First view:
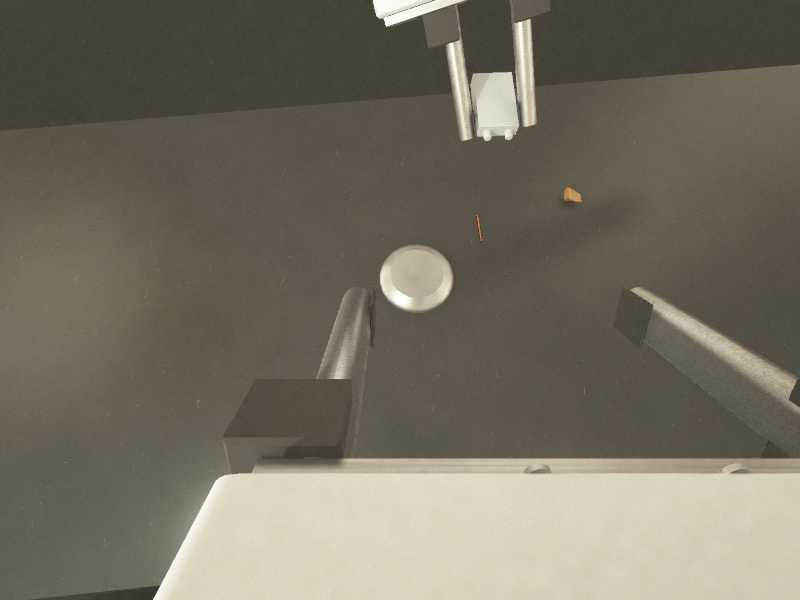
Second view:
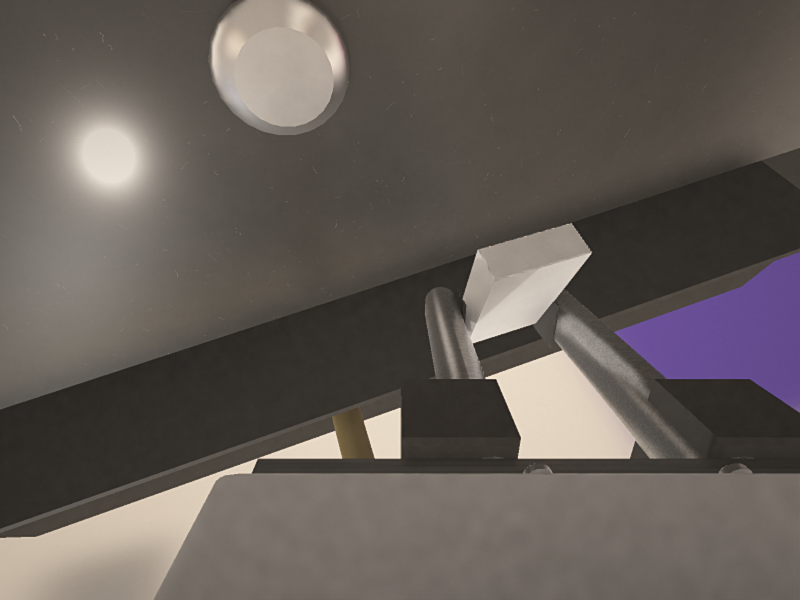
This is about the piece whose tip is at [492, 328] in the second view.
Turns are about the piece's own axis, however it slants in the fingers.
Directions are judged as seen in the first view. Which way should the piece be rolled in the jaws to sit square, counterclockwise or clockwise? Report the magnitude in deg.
18° counterclockwise
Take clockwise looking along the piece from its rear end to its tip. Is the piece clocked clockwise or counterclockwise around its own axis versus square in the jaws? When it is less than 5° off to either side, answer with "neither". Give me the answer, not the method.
counterclockwise
